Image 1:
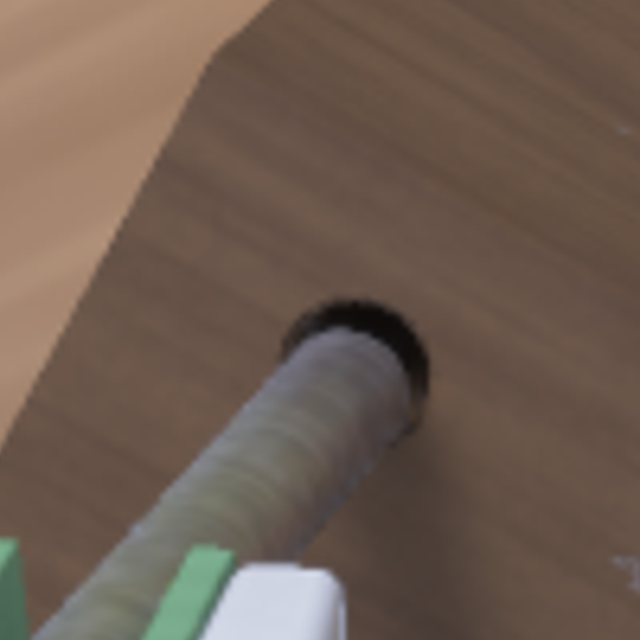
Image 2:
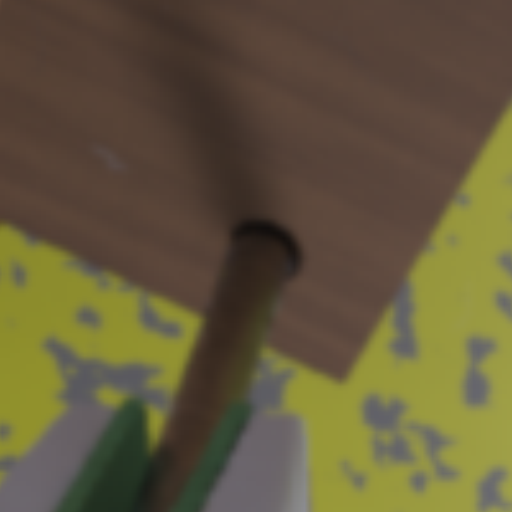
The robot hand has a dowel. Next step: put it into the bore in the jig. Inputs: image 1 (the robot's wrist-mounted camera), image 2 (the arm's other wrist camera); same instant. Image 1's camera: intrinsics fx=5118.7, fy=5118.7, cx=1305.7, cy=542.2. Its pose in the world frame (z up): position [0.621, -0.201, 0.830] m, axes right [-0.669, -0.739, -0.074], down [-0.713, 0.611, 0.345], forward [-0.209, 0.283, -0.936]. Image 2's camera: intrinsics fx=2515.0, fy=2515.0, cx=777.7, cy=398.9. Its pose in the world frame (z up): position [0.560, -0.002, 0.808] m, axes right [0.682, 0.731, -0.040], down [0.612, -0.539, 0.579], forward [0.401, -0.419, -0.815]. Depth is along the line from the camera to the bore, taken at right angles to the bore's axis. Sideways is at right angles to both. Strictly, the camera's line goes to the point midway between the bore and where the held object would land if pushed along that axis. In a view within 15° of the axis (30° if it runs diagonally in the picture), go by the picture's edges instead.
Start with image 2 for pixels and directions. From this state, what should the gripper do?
It's lined up and straight, so push it straight in.
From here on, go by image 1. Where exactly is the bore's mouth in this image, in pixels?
(357, 373)
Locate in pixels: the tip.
(346, 392)
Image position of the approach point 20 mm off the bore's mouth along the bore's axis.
(227, 537)
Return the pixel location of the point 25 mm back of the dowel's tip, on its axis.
(163, 606)
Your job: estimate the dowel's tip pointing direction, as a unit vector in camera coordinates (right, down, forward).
[0.10, -0.34, 0.93]
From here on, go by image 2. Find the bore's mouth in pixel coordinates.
(263, 252)
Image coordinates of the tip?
(258, 261)
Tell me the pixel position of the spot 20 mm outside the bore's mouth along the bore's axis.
(210, 389)
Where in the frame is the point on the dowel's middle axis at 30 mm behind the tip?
(182, 479)
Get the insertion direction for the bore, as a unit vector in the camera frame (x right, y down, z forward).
[0.04, -0.58, 0.81]
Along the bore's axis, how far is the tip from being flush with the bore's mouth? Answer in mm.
1.8 mm
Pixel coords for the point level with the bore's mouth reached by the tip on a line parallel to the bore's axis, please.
(263, 250)
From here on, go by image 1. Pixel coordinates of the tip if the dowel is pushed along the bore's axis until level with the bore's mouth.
(357, 379)
